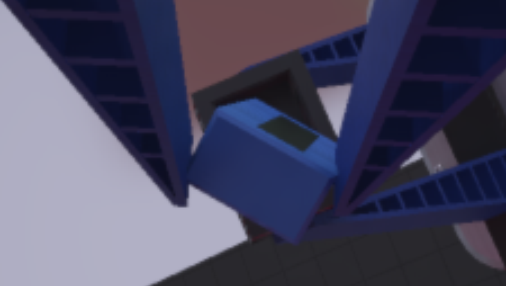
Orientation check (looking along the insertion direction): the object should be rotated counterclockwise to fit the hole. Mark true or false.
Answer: False
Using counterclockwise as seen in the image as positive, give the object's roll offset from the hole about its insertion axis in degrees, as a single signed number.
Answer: 37
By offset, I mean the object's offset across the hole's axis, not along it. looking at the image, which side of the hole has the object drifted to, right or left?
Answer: right
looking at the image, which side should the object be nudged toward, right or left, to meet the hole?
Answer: left
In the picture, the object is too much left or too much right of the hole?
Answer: Too much right
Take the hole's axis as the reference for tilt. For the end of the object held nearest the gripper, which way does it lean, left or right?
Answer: left
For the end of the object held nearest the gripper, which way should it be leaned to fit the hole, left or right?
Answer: right
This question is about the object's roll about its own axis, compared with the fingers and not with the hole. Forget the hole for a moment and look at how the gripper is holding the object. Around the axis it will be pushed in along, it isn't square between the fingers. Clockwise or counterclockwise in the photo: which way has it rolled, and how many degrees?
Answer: clockwise, 25 degrees
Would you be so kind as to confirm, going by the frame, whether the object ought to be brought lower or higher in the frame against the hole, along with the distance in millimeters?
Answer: Higher, 4 mm
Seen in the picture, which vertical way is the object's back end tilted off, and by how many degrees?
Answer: Down, 16°
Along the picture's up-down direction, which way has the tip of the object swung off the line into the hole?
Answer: Upward
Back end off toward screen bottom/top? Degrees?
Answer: Toward screen bottom, 16°
